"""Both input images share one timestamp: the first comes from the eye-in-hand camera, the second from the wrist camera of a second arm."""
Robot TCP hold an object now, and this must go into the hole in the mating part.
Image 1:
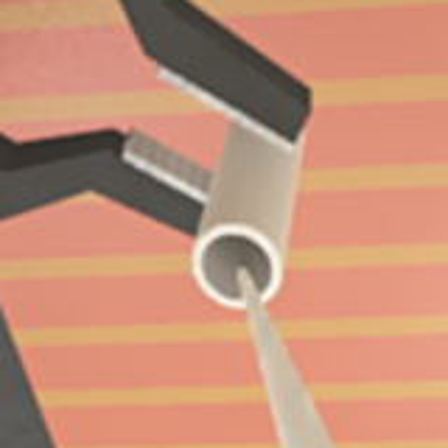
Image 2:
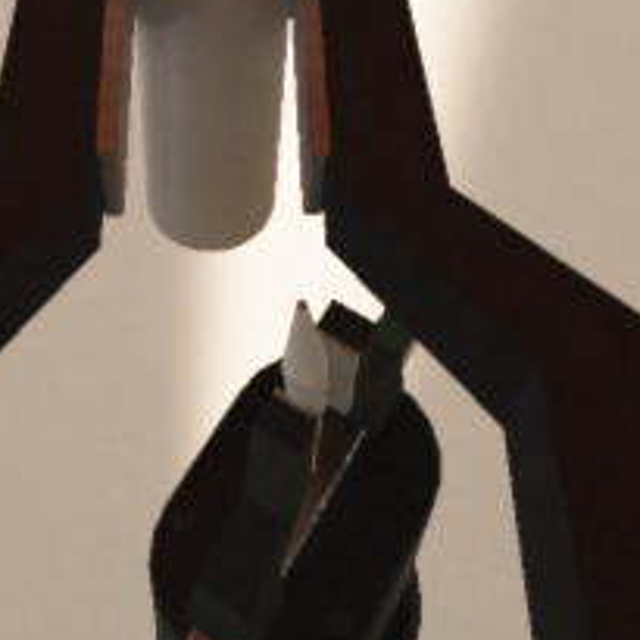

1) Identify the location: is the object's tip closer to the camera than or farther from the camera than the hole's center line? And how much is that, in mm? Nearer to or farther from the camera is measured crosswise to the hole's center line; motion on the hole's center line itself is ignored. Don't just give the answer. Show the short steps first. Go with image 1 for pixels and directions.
Image 1: leading end at (242, 272), hole at (237, 268)
Image 2: leading end at (301, 305), hole at (211, 196)
Let g be the gap along the axis, d the offset away from image 1's camera, and s the offset to the right in image 1
s ≈ 0.9 mm
In image 1 it looks 0.4 mm out along the axis: 0.48 g + 0.88 d = 0.4
In image 2 it looks 13.4 mm out along the axis: 0.54 g - 0.2 d - 0.82 s = 13.4
Solving: g = 21.9 mm, d = -11.5 mm
Final answer: 11.5 mm closer
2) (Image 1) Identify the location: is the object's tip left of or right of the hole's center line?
Right
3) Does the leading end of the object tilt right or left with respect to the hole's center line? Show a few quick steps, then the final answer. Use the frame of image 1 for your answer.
Leading end at (242, 272)
30 mm back along its center line: (289, 401)
If it were straight, that would be at (217, 389)
The difference has a component of 73.6 px right
At about 7.96 px/mm, that's 73.6 / 7.96 = 9.2 mm
Its tail end leans asin(9.2 / 30) = 18° that way, so its leading end points left
Final answer: Left
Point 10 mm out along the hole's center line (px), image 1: (230, 299)
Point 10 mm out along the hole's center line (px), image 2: (210, 241)
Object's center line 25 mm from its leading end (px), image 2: (303, 336)
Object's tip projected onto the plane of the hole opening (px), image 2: (313, 211)
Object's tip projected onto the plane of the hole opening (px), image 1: (256, 203)
